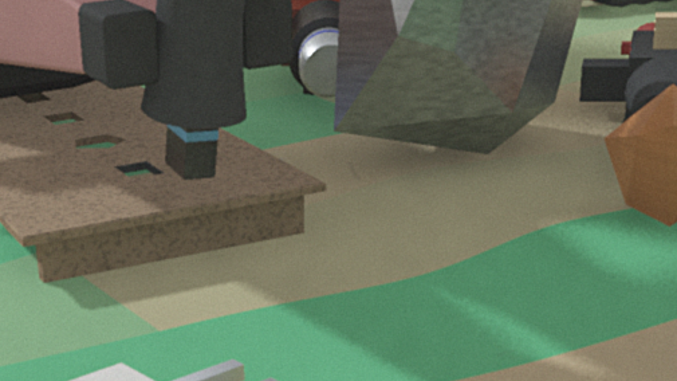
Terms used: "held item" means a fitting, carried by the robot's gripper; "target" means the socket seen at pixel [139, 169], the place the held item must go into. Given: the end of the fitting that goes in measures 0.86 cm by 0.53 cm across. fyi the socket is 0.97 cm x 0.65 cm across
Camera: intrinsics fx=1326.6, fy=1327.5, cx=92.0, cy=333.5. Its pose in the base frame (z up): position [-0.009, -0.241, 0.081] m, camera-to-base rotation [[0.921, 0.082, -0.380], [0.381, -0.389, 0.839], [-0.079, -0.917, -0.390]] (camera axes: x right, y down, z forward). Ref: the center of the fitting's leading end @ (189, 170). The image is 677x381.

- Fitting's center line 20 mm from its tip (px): (197, 45)
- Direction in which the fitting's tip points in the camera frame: [-0.03, 0.90, 0.44]
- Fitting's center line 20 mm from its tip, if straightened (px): (183, 44)
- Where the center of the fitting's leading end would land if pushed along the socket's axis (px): (193, 240)
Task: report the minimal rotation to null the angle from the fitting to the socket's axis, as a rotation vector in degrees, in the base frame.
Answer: [0, -7, 0]
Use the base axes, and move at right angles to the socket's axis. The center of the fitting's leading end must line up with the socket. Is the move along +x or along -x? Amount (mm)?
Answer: -x, 23.4 mm
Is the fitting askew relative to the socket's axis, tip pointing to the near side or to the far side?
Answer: Far side
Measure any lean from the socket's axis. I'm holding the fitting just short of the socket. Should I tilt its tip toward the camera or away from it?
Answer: Toward the camera.
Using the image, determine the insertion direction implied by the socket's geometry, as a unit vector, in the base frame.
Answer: [0.00, 0.00, -1.00]
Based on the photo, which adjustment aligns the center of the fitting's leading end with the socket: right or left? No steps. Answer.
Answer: Left
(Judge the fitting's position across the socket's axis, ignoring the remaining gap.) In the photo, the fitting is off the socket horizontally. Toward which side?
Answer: The right side
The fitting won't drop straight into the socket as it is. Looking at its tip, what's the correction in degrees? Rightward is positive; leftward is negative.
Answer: +6°
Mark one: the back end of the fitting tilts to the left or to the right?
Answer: right
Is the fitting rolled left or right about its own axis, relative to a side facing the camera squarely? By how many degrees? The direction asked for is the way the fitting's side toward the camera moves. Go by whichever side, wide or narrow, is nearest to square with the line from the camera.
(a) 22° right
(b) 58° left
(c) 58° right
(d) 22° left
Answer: a
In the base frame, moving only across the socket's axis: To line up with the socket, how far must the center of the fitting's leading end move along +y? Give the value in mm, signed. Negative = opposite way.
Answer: 37.3
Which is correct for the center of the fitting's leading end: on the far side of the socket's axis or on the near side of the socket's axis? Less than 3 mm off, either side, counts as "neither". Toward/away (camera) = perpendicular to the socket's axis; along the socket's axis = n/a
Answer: Near side
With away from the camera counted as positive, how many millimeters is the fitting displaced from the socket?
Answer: -43.2 mm
